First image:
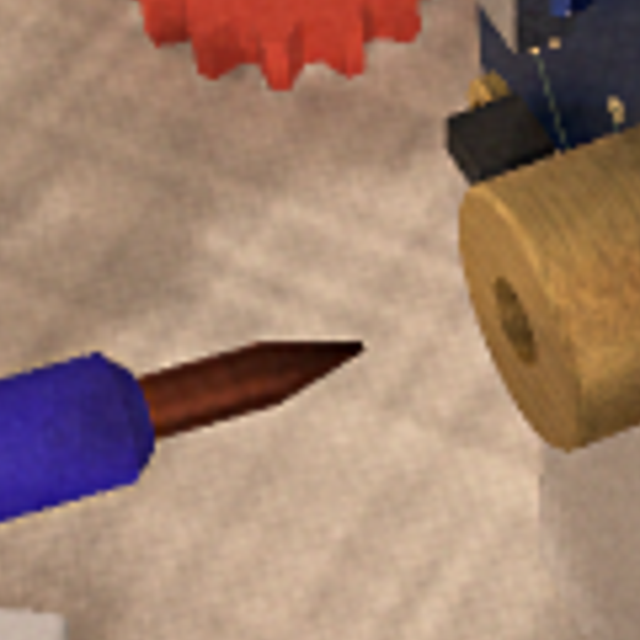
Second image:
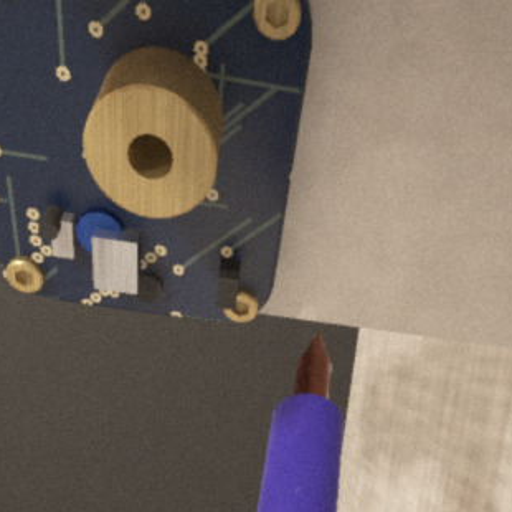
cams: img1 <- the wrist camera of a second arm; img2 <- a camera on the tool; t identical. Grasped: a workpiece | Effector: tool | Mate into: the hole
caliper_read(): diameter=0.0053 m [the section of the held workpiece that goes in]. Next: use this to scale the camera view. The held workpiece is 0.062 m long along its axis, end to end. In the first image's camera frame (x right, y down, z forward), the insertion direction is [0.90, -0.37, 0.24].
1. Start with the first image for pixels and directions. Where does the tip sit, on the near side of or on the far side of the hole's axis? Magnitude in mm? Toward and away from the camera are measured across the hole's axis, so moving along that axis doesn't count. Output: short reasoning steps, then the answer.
The first image: tip at (363, 346), hole at (515, 322)
The second image: tip at (318, 334), hole at (150, 157)
Let g be the gap along the axis, d the offset away from the first image's camera, and s the offset downward in the first image
s ≈ -2.2 mm
In the first image it looks 12.0 mm out along the axis: 0.96 g + 0.27 d = 12.0
In the second image it looks 32.7 mm across the axis (right is positive): 0.92 d + 0.39 s = 32.7
Solving: g = 2.2 mm, d = 36.5 mm
Answer: 36.5 mm to the far side

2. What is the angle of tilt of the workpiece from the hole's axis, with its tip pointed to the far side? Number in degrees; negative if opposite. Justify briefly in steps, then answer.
If it were straight, the workpiece would be seen about 78° from end-on
It's seen about 75° from end-on
Its rear end leans 78 - 75 = 3° to the near side, so its tip points to the far side
Answer: 3

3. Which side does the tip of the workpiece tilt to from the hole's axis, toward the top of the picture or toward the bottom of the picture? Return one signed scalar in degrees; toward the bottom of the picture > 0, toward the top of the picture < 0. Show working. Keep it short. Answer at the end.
Tip at (363, 346)
20 mm back along its center line: (121, 416)
If it were straight, that would be at (126, 435)
The difference has a component of 20.3 px toward the top of the picture
At about 13.05 px/mm, that's 20.3 / 13.05 = 1.6 mm
Its rear end leans asin(1.6 / 20) = 5° that way, so its tip points toward the bottom of the picture
Answer: 5
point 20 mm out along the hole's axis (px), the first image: (226, 432)
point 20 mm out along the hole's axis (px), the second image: (129, 232)
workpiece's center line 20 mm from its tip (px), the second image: (308, 419)
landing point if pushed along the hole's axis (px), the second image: (317, 327)
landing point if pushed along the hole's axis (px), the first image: (386, 337)

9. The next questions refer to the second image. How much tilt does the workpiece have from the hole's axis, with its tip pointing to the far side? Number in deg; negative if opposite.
-2

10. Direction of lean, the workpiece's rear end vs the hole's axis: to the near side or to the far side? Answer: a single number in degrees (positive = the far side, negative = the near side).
2
